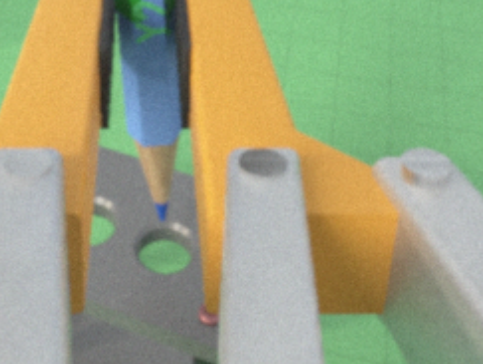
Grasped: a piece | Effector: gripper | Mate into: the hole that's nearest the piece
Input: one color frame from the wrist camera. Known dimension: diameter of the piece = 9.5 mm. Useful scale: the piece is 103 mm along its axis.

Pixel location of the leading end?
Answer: (162, 219)
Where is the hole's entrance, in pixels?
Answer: (165, 247)
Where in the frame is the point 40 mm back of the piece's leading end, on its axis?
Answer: (148, 35)
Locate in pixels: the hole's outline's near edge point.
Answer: (164, 270)
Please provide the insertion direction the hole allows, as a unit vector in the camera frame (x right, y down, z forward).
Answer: [-0.01, 0.79, 0.61]
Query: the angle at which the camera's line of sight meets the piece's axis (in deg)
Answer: 44 deg
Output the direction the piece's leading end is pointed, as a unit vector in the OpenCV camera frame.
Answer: [0.07, 0.84, 0.54]
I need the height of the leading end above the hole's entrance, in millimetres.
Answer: 7.1 mm
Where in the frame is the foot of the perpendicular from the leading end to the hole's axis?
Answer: (166, 221)
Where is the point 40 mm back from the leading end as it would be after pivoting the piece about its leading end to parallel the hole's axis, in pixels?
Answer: (169, 47)
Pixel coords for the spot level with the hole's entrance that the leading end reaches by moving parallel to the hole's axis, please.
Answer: (161, 244)
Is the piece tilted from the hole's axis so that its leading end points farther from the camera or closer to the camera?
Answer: Closer
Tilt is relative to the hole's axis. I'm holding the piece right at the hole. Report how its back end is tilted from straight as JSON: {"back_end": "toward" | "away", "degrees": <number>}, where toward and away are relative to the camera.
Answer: {"back_end": "away", "degrees": 4}
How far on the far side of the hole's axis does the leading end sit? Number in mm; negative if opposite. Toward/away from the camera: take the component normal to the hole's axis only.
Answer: 0.5
